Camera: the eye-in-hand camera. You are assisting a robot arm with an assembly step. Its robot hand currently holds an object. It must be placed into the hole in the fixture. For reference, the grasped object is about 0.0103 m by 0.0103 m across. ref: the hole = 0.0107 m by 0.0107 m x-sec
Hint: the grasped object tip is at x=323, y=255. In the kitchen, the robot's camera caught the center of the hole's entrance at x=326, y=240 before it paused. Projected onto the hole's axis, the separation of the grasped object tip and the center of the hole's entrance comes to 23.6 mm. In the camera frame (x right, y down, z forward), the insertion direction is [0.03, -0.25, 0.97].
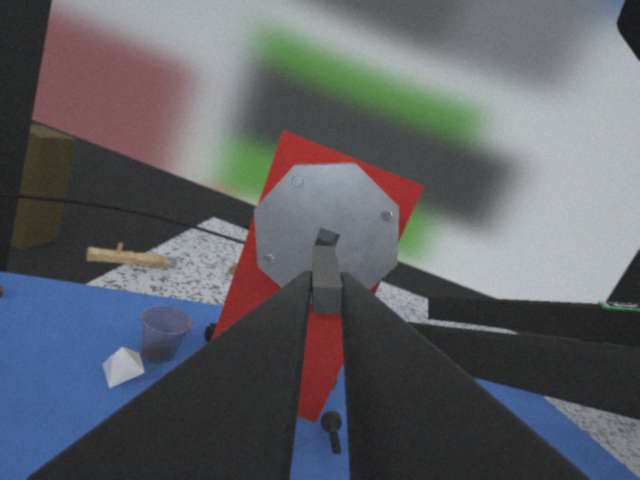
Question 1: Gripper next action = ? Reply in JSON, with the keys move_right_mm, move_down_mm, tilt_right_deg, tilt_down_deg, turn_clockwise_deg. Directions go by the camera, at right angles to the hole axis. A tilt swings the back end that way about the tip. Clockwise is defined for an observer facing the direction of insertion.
{"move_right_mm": 1.5, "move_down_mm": -1.5, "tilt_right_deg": -3, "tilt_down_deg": -1, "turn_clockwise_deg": 19}
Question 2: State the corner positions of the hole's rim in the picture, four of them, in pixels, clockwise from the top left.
x=321, y=228, x=339, y=235, x=332, y=253, x=313, y=246
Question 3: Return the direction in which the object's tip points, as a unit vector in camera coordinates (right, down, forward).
[-0.02, -0.26, 0.97]
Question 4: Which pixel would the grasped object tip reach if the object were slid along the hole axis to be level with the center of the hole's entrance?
x=323, y=243
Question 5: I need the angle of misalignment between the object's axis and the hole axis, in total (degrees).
3°
